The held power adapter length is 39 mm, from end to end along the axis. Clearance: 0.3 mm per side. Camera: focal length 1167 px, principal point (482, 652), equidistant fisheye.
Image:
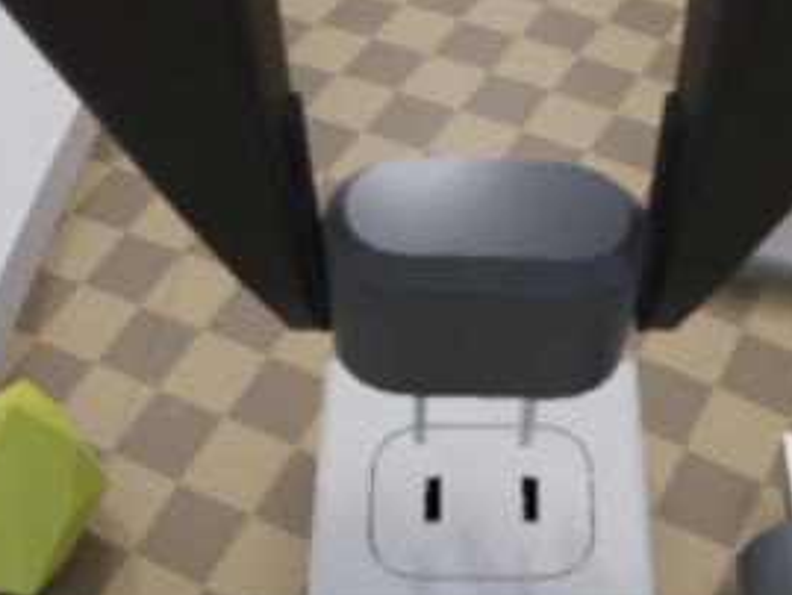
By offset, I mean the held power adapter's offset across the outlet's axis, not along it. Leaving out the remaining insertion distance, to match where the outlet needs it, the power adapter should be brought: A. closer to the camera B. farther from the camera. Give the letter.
A

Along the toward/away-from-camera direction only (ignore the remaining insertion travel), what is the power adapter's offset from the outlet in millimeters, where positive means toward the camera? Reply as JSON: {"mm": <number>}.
{"mm": -3.5}

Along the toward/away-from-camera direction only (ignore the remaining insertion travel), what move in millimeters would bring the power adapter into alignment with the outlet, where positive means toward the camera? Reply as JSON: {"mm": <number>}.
{"mm": 3.5}

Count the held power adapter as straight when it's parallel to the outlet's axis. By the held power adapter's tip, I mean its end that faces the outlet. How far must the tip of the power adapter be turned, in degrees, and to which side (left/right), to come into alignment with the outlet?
3 degrees, right

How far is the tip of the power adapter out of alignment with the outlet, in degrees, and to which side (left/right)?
3 degrees, left

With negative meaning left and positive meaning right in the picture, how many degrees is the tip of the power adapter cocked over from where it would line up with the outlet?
-3°

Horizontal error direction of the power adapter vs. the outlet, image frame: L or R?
L
